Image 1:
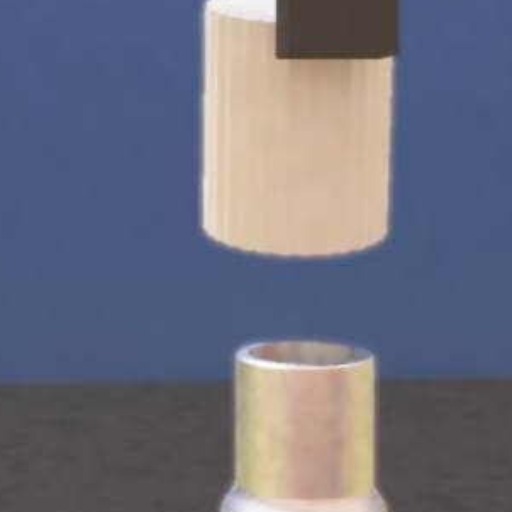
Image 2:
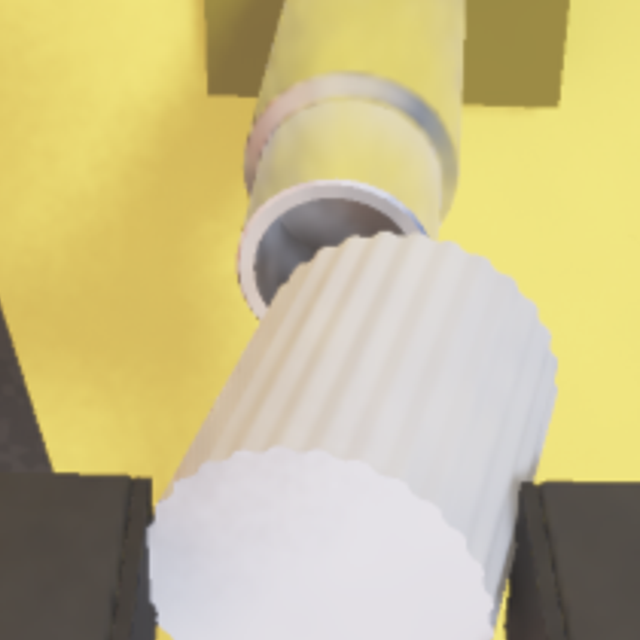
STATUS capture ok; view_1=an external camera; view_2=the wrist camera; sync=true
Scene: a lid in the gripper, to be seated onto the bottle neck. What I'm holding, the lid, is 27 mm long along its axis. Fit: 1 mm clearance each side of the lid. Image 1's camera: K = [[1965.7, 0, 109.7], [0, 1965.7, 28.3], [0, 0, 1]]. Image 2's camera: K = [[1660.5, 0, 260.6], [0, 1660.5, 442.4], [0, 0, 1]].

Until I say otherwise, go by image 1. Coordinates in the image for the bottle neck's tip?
[304, 352]
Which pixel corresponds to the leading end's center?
[294, 227]
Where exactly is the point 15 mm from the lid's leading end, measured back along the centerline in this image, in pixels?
[297, 105]
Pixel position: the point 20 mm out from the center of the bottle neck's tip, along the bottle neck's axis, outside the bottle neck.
[304, 182]
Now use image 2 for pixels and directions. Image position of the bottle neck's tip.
[335, 272]
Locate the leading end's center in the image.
[407, 366]
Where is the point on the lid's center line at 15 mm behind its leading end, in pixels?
[359, 483]
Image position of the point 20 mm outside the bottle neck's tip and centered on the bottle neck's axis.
[314, 411]
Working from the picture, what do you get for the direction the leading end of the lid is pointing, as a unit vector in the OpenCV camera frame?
[0.28, -0.55, 0.79]
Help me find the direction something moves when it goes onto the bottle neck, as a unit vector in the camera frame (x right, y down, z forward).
[0.11, -0.57, 0.81]
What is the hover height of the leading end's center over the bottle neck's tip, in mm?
14
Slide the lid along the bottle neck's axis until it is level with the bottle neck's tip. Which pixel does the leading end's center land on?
[414, 273]
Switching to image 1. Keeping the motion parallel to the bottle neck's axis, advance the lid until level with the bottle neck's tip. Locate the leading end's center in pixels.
[294, 342]
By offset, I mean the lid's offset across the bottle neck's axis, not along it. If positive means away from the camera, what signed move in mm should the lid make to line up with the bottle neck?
-6 mm
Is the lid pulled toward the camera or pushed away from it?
pushed
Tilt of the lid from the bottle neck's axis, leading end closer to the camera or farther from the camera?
farther
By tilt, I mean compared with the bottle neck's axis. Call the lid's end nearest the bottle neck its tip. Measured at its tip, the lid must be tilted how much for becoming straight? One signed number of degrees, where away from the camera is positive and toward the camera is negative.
-10°
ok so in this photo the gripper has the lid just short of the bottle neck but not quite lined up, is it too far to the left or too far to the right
too far to the left
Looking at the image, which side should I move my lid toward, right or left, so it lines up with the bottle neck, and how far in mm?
Right, 1 mm
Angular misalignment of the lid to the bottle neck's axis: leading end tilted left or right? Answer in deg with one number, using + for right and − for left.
-1
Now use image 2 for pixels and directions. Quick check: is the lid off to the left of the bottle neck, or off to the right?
It's off to the right.
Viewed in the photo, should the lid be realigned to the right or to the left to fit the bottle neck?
Left
